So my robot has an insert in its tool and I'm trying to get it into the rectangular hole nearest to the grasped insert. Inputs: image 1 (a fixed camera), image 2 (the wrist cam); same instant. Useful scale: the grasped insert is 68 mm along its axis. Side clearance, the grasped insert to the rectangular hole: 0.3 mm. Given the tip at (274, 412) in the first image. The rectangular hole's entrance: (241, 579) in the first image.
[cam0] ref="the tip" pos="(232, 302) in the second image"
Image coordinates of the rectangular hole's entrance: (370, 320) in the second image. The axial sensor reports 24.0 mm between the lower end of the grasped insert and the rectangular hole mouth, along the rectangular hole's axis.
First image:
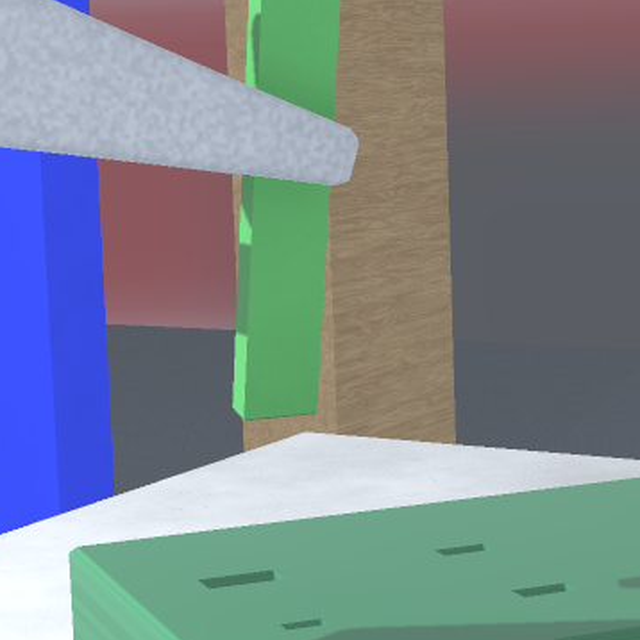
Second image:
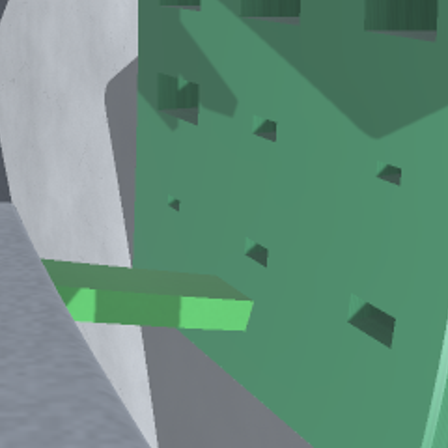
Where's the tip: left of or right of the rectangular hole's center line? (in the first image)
Right
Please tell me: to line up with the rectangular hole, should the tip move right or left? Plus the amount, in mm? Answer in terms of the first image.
5.5 mm left
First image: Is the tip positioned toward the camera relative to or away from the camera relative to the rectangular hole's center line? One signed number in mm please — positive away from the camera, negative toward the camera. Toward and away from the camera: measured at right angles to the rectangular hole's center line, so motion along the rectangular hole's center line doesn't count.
-4.5
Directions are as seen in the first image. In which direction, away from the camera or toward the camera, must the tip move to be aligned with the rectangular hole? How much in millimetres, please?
4.5 mm away
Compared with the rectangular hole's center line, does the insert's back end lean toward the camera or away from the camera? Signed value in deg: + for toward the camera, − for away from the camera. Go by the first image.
12
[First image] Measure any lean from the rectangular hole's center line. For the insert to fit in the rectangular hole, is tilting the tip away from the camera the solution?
No
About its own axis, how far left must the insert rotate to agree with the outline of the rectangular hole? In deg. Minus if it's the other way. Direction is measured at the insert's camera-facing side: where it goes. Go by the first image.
0
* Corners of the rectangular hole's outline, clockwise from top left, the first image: (197, 579), (272, 570), (285, 578), (209, 588)
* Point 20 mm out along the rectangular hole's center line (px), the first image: (235, 437)
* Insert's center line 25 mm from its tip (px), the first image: (283, 234)
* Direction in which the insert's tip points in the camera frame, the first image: [-0.03, 0.94, 0.33]
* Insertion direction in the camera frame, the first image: [0.04, 0.99, 0.12]
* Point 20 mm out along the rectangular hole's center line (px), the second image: (265, 345)
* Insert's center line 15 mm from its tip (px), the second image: (141, 295)
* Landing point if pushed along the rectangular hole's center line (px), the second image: (360, 276)
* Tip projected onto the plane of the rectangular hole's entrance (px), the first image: (281, 586)
